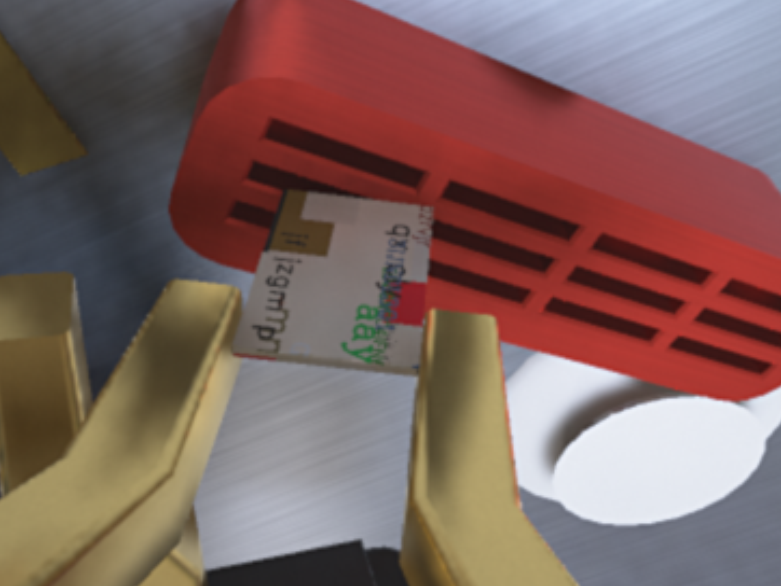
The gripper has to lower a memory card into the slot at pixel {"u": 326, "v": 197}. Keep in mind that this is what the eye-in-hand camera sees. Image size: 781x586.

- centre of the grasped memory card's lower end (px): (358, 202)
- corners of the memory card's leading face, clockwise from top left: (283, 188), (433, 206), (432, 216), (283, 198)
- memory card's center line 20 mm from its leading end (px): (339, 293)
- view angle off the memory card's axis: 41°
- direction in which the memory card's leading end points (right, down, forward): [0.04, -0.62, 0.78]
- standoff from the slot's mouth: 1.9 mm
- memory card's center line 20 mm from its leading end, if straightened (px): (360, 290)
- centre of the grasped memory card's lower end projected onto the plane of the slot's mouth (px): (358, 195)
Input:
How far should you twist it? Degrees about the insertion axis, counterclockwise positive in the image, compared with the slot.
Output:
-20
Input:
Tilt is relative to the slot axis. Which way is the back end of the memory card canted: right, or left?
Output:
It's canted left.
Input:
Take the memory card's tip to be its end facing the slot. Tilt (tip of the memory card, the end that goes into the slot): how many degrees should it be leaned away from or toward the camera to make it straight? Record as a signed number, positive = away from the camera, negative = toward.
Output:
2°
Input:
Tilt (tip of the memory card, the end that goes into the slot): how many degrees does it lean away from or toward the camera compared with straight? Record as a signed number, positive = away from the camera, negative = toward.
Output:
-2°
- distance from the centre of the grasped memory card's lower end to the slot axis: 5.1 mm
